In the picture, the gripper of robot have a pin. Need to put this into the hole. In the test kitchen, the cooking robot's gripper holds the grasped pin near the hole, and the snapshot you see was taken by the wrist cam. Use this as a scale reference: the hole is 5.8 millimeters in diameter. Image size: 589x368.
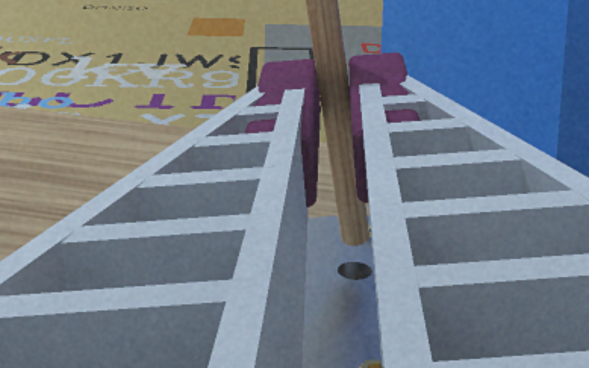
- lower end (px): (355, 237)
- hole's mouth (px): (354, 270)
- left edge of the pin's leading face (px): (341, 238)
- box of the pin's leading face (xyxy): [341, 228, 369, 247]
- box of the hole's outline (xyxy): [337, 261, 372, 279]
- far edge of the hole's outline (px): (355, 261)
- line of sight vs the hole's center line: 61 degrees
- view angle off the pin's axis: 53 degrees
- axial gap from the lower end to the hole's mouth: 4.5 mm
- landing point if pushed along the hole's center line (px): (354, 263)
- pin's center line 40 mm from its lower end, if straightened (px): (365, 2)
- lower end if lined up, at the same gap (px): (355, 244)
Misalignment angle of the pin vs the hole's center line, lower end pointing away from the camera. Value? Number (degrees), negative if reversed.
11
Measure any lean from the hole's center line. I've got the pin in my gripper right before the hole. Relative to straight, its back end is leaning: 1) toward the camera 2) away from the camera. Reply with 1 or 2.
1
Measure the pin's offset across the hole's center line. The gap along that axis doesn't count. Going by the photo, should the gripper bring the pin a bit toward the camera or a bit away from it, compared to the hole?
A bit toward the camera, 2.3 mm.
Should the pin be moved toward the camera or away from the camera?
toward the camera
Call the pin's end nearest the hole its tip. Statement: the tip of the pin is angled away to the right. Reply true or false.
true
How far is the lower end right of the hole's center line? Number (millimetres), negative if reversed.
-0.1
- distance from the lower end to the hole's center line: 2.3 mm
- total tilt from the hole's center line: 14 degrees
